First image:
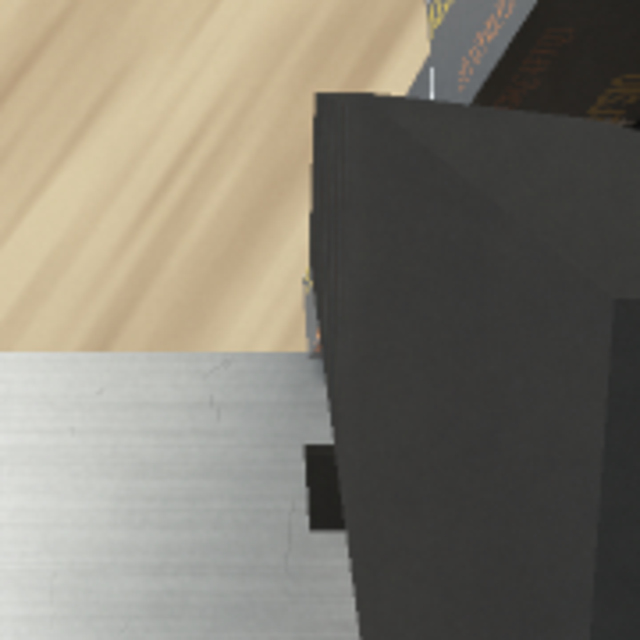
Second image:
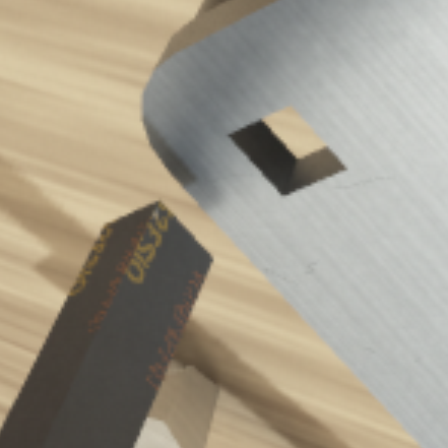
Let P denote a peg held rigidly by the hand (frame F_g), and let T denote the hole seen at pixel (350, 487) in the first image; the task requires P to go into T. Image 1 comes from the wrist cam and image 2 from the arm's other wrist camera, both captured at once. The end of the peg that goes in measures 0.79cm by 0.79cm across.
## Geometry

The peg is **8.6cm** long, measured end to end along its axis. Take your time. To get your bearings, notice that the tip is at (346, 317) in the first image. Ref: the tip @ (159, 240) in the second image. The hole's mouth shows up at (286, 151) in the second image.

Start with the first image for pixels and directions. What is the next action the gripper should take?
Move the peg 15.1 mm down in the image. Then slide it straight in.
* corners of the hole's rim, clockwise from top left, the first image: (303, 444), (390, 444), (397, 531), (309, 531)
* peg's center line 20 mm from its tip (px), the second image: (80, 409)
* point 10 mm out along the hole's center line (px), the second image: (255, 229)
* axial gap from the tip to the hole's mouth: 5.1 mm
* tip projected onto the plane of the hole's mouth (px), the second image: (176, 202)
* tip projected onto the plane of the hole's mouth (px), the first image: (337, 331)
